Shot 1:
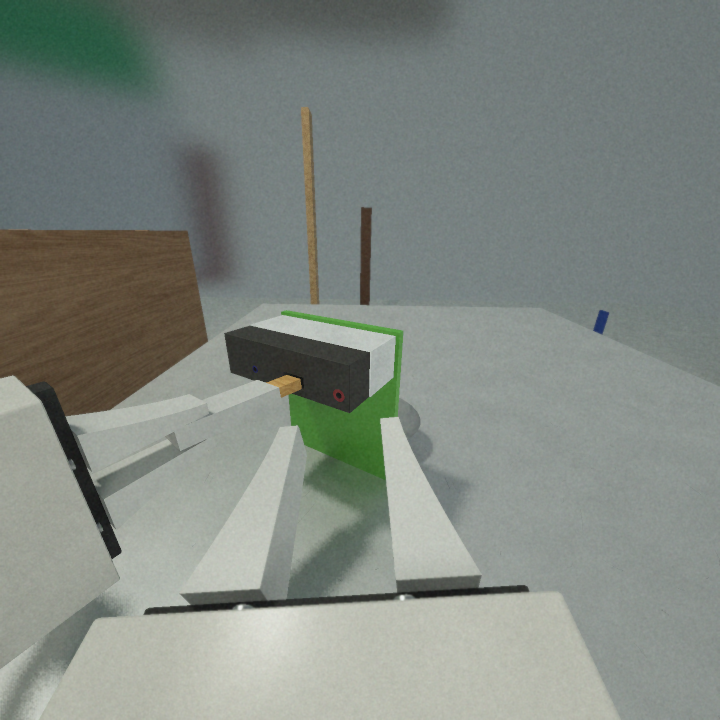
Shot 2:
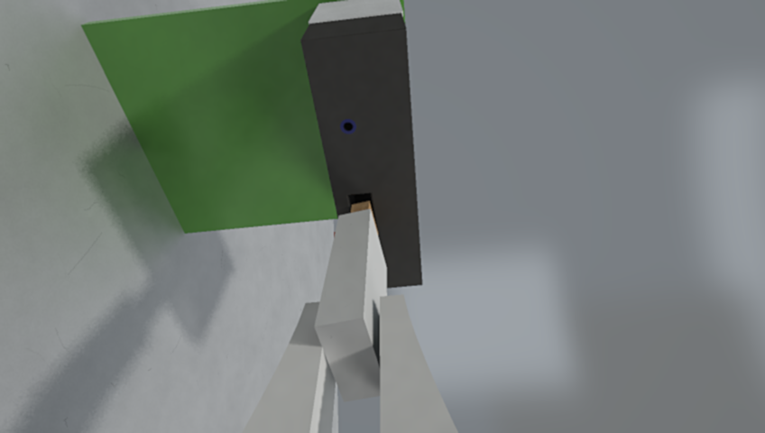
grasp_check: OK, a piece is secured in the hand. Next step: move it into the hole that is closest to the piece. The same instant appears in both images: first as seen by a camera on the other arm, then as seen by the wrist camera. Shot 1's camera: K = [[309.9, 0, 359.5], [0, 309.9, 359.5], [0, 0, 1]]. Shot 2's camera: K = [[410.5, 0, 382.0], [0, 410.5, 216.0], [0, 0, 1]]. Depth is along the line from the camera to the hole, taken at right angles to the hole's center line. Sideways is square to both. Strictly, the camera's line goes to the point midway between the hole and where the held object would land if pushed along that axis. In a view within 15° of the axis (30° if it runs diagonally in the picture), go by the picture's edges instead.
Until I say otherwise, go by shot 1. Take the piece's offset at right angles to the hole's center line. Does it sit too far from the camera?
No.
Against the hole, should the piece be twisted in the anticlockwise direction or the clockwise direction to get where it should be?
clockwise
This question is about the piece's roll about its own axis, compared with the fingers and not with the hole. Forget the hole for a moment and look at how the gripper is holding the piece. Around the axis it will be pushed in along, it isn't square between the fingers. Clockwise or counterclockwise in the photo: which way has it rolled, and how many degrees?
counterclockwise, 7.3 degrees
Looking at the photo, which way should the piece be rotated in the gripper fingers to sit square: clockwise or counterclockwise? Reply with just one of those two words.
clockwise
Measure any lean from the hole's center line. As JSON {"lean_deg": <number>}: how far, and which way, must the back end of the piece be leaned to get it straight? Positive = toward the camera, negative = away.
{"lean_deg": 8.9}
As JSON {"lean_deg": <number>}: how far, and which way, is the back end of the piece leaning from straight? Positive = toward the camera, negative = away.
{"lean_deg": -8.9}
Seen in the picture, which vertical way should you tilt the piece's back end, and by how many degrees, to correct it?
Down, 6.1°
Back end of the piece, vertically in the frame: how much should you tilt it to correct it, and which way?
6.1°, down
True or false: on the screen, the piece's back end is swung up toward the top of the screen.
True
